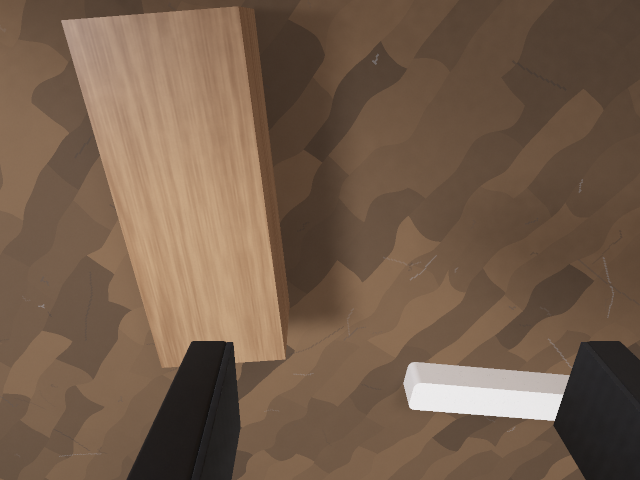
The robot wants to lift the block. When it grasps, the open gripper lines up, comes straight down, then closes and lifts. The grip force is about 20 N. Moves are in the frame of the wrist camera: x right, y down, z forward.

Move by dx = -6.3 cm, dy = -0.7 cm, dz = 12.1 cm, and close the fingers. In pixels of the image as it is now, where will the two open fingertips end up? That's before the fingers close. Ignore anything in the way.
[150, 289] and [296, 289]

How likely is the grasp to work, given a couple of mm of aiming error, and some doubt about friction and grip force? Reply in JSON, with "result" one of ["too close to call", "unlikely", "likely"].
{"result": "likely"}
